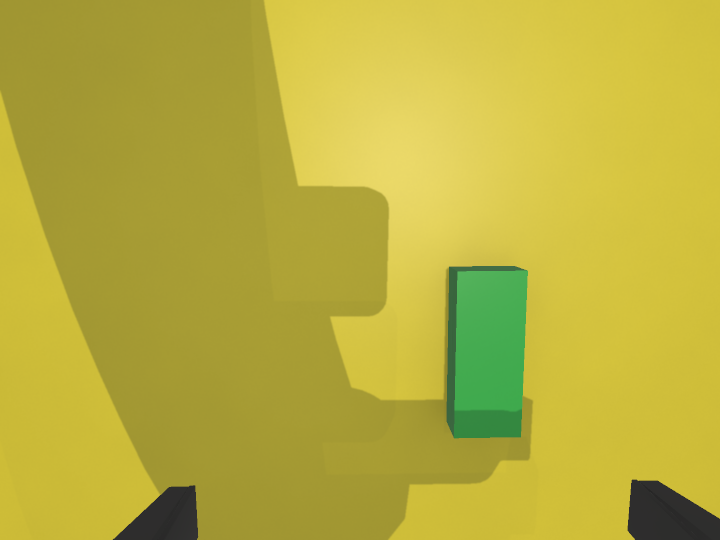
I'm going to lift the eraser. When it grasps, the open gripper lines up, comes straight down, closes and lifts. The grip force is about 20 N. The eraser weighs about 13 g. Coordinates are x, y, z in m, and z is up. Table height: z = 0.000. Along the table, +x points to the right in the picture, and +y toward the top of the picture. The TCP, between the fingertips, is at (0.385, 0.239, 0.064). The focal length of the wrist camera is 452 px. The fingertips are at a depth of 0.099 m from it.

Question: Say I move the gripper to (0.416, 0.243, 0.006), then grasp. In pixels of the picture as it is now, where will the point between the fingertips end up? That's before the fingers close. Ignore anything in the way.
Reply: (480, 386)

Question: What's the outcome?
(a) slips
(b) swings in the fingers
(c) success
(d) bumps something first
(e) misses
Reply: c

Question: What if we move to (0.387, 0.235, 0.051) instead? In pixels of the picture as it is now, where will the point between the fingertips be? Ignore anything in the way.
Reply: (415, 486)
